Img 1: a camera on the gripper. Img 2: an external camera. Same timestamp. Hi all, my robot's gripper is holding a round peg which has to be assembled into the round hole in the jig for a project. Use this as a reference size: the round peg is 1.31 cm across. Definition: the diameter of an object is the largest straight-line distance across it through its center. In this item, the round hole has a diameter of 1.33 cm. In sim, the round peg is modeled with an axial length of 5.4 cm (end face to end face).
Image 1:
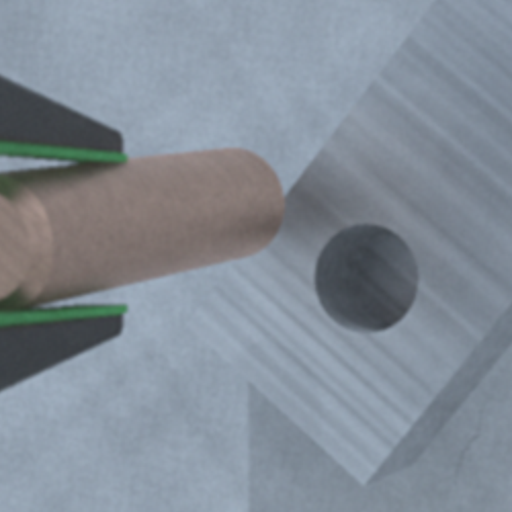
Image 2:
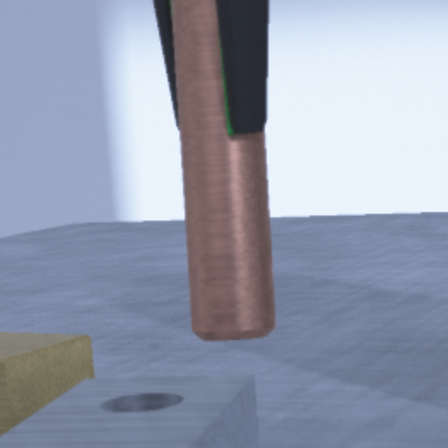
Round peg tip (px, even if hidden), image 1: (239, 202)
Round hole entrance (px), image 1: (366, 278)
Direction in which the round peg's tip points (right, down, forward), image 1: [0.34, -0.09, 0.94]
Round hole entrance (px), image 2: (141, 402)
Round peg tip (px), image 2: (234, 338)
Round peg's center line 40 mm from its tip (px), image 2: (218, 75)
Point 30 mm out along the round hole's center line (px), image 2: (124, 211)
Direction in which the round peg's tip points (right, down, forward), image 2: [0.06, 0.99, 0.11]
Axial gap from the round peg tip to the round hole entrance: 9.6 mm
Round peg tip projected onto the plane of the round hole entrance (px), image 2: (239, 398)
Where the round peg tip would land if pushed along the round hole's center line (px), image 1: (268, 203)
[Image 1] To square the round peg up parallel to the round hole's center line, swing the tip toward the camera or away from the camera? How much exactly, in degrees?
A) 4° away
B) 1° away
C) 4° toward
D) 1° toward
A
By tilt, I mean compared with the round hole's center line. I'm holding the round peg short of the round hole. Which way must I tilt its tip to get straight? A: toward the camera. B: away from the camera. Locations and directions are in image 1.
B
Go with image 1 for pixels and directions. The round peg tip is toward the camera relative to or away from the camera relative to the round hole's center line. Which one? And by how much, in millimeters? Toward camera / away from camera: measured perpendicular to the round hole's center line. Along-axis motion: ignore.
Away, 12.5 mm
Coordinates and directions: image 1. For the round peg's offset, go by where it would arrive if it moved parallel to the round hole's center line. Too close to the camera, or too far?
Too far.
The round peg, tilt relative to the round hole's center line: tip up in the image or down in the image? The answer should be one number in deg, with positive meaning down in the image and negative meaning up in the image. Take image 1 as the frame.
-5
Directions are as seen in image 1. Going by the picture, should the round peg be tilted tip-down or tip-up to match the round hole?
tip-down
